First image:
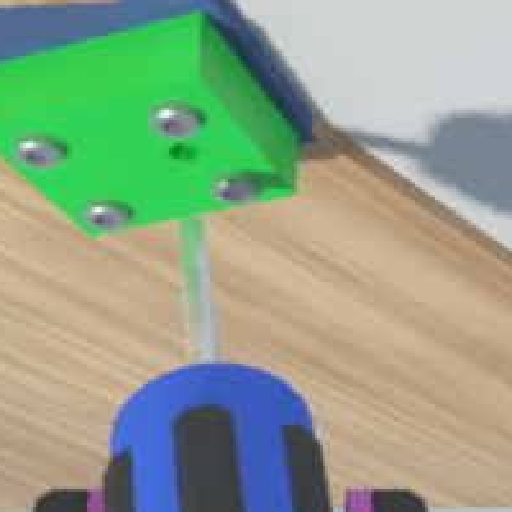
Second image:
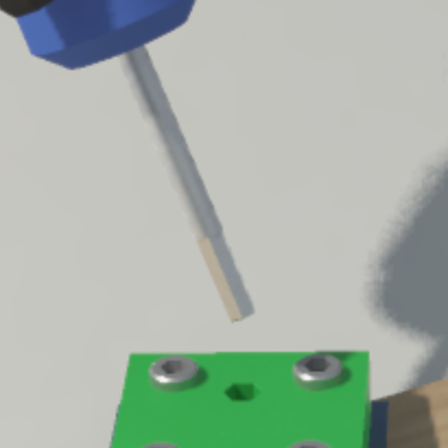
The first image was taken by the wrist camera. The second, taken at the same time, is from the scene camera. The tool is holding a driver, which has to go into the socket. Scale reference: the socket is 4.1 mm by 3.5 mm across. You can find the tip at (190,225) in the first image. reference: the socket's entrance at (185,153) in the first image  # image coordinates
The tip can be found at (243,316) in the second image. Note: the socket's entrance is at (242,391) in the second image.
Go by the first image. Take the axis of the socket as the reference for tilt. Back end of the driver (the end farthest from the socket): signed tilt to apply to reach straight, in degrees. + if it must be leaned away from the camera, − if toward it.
27.3°

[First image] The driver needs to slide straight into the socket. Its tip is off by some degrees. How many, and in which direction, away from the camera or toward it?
27.3 degrees, away from the camera.
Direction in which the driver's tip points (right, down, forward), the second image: [0.36, 0.92, 0.15]
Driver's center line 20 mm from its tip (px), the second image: (173,150)
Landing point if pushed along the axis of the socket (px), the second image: (247,386)

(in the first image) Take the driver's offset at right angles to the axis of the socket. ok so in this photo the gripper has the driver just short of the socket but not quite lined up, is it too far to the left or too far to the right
too far to the right

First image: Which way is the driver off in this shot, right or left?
It's off to the right.
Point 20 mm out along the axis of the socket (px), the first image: (178,313)
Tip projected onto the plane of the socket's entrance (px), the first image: (193,153)
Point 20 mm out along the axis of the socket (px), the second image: (235,235)
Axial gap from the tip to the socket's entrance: 9.2 mm
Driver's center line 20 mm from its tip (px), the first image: (202,338)

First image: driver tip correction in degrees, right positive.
4.7

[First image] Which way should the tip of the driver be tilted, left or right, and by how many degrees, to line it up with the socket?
Right, 4.7 degrees
